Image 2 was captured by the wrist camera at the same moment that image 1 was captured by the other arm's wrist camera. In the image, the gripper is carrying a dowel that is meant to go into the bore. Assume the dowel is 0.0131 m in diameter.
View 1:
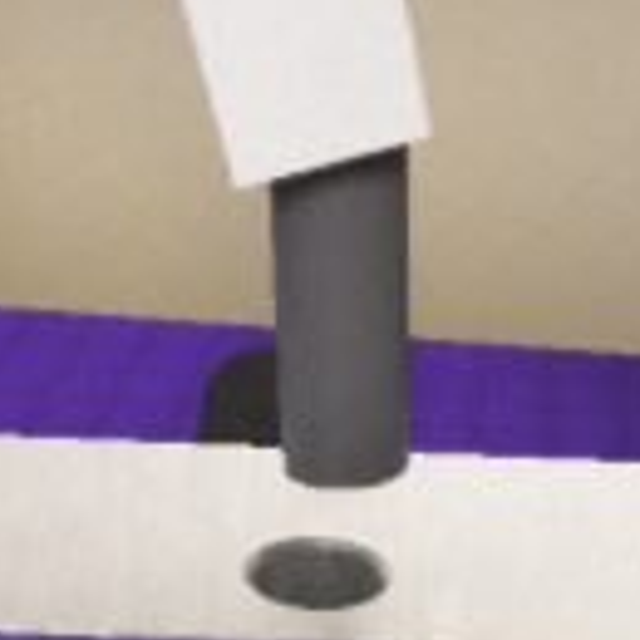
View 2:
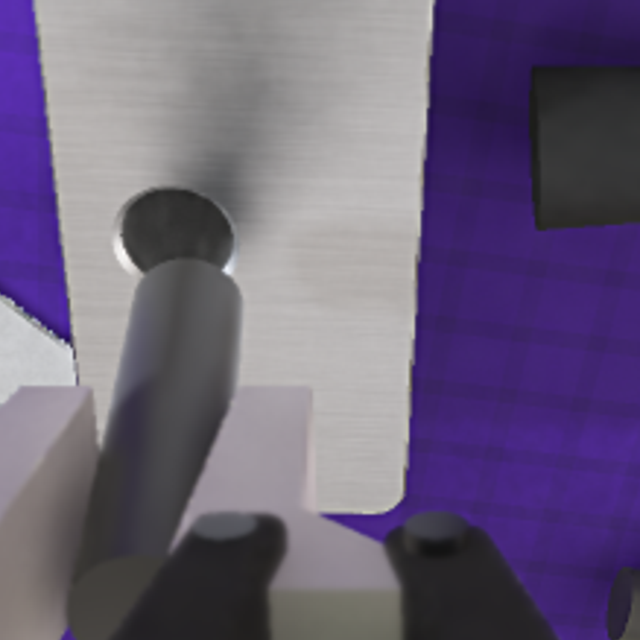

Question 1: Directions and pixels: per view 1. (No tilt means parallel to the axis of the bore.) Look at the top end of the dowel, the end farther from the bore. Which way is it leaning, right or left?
Left
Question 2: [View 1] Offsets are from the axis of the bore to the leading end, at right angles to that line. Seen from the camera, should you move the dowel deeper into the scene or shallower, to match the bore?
Shallower
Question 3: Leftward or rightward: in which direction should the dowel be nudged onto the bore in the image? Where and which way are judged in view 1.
Leftward
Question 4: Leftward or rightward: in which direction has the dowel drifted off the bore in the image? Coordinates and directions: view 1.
Rightward
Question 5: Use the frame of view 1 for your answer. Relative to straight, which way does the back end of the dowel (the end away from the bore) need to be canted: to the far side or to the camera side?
Camera side
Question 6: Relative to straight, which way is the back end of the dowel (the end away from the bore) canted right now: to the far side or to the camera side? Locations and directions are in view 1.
Far side
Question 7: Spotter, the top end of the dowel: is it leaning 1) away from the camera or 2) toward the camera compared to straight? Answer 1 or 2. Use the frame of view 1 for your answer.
1
